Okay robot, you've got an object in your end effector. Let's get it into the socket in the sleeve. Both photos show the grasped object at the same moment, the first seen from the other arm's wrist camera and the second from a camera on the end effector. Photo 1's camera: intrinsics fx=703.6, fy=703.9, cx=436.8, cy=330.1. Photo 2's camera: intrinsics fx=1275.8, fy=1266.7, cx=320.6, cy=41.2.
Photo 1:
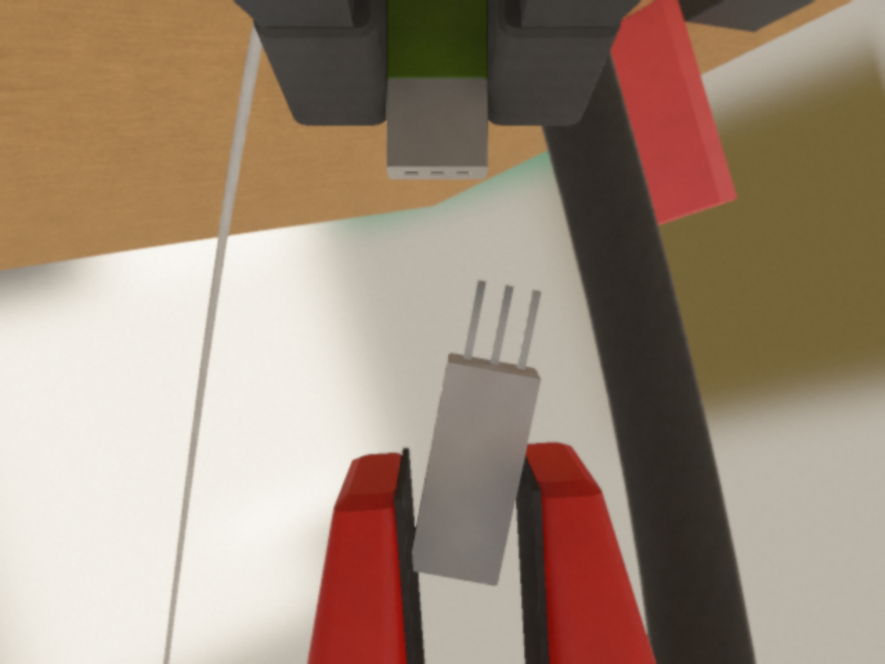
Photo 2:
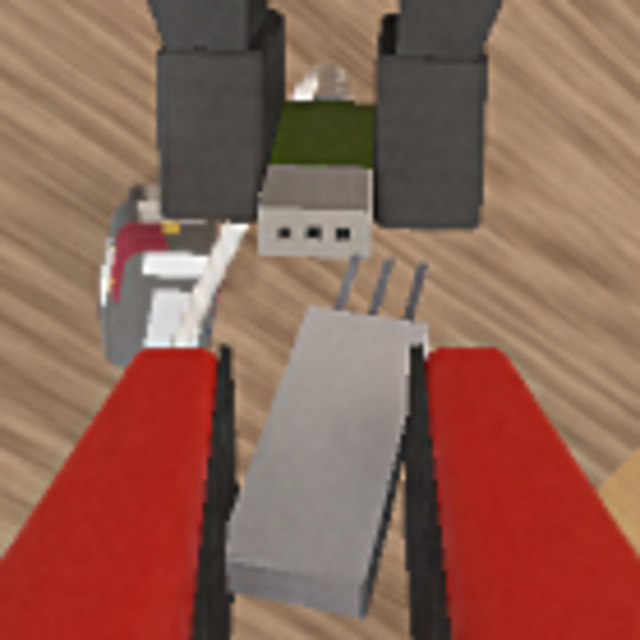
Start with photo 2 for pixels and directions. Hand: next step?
Swing the object's tail end 9.5 degrees to the right and 12.3 degrees nearer to the camera, pivoting on its tip. Move the object 6.3 mm to the left and 4.5 mm further from the camera. Then guide it straight in.

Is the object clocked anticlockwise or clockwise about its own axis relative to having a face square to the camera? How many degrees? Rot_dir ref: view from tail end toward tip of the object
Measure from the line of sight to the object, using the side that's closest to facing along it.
Anticlockwise, 12.9 degrees

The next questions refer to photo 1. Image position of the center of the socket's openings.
[437, 173]

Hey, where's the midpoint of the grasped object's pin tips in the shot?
[509, 285]

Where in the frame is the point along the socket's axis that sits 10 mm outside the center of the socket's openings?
[437, 275]

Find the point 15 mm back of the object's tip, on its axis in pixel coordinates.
[478, 440]

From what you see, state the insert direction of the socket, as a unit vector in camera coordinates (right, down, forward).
[0.00, -1.00, 0.03]

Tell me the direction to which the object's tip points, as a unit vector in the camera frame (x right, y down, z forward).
[0.18, -0.97, -0.17]

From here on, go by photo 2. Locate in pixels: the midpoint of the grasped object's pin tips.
[390, 262]

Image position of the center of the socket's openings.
[313, 233]

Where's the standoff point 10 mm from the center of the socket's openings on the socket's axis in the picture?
[304, 295]

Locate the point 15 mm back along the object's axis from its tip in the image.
[345, 411]

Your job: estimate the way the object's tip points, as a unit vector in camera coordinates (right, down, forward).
[0.24, -0.51, 0.82]

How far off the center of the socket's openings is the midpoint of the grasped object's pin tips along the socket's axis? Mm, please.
11.4 mm

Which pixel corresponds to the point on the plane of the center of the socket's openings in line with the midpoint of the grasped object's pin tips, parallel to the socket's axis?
[392, 193]

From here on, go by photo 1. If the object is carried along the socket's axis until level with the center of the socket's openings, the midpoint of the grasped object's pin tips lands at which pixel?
[509, 161]
